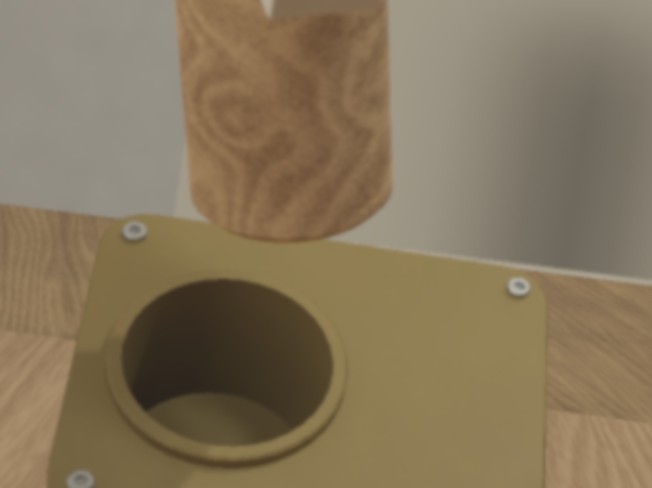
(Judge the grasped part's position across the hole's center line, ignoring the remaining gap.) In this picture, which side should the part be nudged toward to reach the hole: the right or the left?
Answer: It should be nudged toward the left.

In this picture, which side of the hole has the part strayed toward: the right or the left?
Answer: It has strayed toward the right.

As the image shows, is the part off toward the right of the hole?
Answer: Yes

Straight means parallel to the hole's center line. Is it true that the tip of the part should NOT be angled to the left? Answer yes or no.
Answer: no

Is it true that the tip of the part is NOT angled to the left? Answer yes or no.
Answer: yes

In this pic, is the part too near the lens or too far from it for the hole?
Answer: Too far

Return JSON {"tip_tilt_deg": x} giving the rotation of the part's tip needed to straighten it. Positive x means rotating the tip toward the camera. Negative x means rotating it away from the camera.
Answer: {"tip_tilt_deg": -19}

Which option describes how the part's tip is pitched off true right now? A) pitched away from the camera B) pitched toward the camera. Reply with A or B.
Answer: B

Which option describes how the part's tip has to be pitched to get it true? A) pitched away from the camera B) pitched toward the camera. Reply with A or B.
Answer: A
